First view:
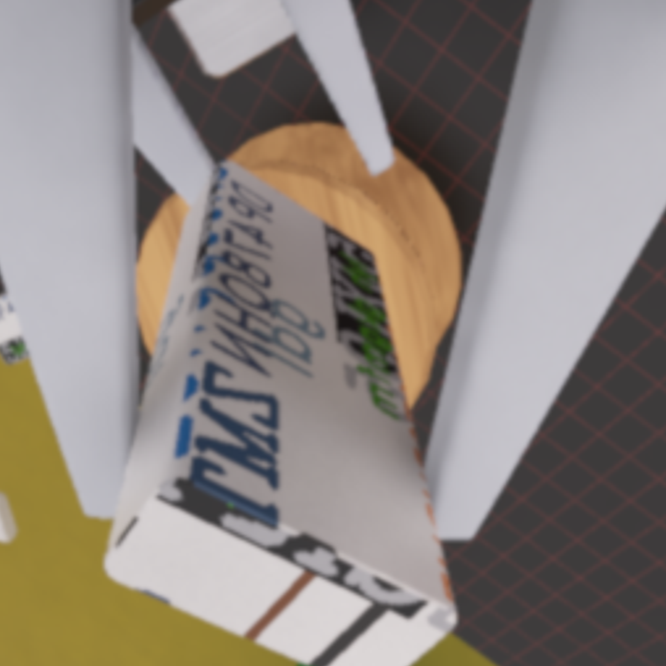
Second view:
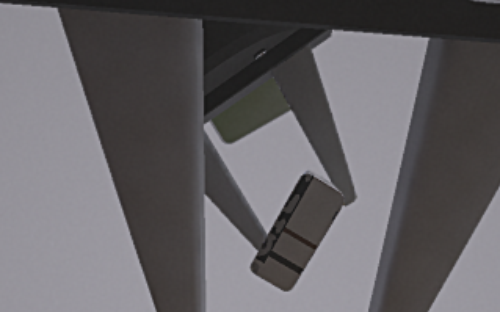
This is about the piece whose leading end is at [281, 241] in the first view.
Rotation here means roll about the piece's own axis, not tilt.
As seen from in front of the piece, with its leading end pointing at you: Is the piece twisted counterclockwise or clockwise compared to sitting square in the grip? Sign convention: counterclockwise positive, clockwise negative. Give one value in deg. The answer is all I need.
29

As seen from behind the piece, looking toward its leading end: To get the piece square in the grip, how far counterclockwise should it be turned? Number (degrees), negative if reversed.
29

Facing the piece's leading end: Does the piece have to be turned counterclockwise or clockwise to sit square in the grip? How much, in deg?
29 deg clockwise

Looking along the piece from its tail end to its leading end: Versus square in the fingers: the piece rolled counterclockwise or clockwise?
Clockwise
